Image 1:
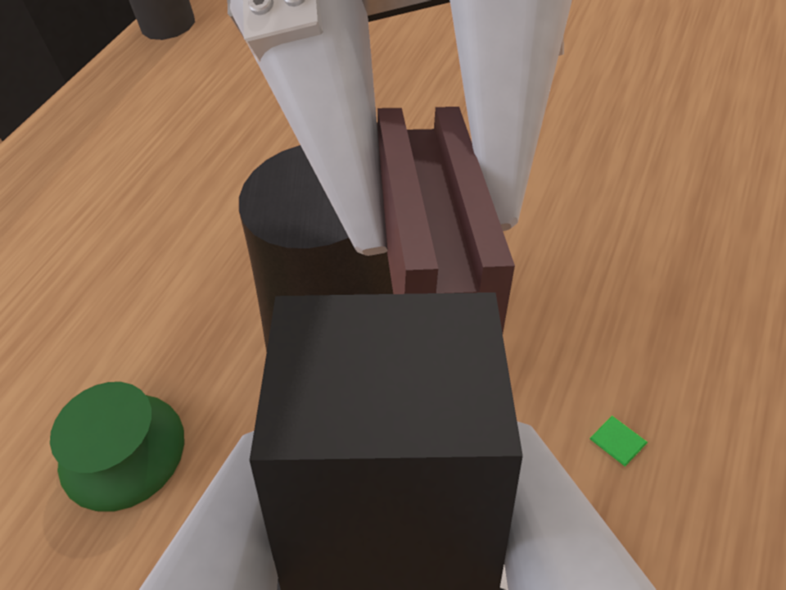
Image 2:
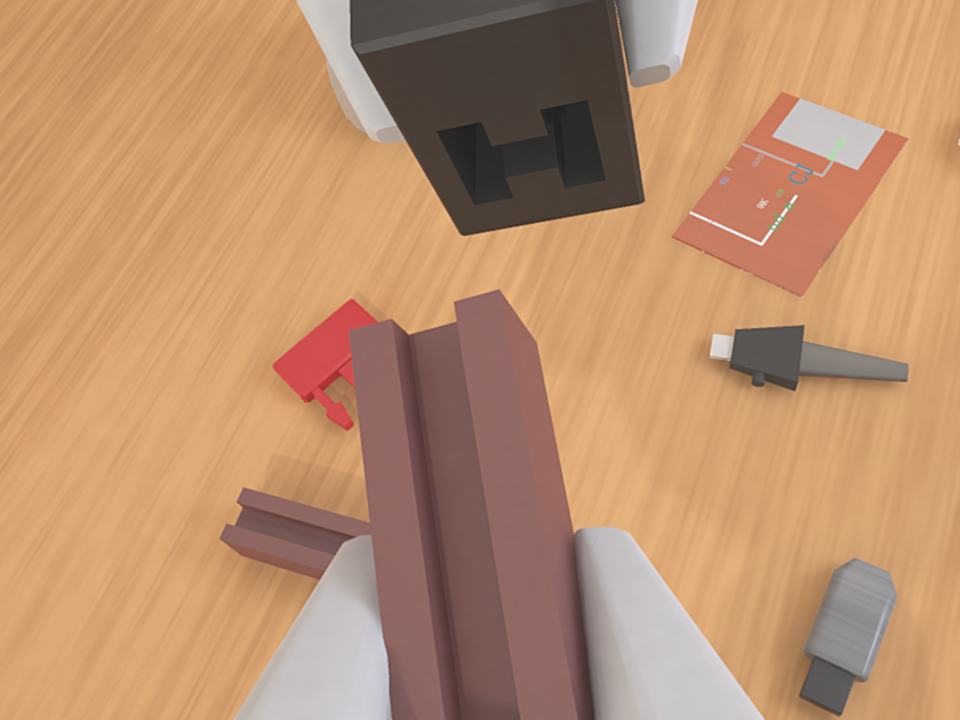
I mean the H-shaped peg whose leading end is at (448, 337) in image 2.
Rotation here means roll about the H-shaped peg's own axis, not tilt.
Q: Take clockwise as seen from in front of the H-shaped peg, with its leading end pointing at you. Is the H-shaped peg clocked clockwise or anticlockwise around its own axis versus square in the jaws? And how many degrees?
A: Clockwise, 16.0°
